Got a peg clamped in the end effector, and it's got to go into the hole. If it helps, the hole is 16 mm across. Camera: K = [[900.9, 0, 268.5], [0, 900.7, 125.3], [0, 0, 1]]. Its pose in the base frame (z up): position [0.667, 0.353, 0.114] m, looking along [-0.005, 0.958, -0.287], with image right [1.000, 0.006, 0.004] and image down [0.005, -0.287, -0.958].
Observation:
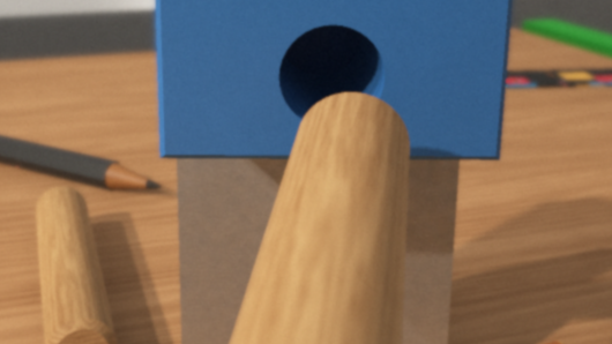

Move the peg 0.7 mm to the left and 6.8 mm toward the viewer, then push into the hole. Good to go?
Not yet. Tilt the peg's tail end 10 degrees to the right and 4 degrees toward the viewer, pivoting on its tip. Then make that move, and guide it straight in.

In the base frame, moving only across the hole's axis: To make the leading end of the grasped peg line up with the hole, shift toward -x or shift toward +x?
-x

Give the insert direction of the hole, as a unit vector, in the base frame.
[0.00, 1.00, 0.00]

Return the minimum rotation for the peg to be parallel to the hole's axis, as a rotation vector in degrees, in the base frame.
[-7, 0, 9]
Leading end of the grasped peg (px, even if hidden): (353, 139)
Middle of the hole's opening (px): (331, 77)
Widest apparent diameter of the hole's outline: 106 px
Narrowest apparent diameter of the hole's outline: 102 px
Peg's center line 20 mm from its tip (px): (341, 206)
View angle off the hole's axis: 14 degrees
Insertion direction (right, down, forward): [0.01, -0.29, 0.96]
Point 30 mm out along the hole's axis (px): (347, 136)

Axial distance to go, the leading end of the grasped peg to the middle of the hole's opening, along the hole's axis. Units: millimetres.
Can't tell exactly when looking along the axis: roughly 7 to 21 mm. A look from the side would help.
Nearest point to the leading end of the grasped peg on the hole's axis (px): (336, 95)
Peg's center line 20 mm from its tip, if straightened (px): (367, 189)
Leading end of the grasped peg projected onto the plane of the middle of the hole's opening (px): (347, 117)
